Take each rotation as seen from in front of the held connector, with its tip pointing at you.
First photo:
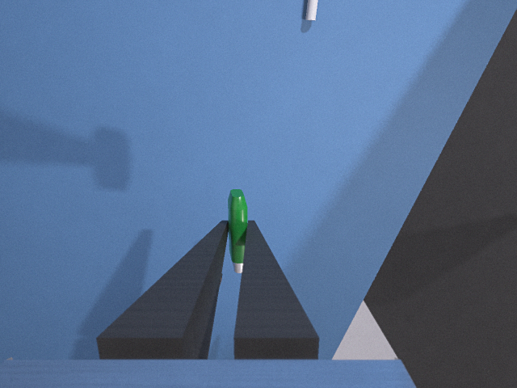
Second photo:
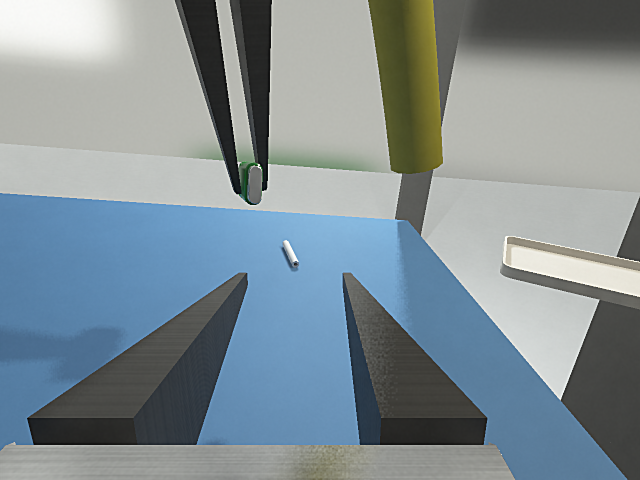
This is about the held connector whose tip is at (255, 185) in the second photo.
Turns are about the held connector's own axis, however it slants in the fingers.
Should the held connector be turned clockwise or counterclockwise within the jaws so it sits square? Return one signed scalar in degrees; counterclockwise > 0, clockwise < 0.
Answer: +10
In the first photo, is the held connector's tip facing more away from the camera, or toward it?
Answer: away
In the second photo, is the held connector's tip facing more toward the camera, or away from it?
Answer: toward
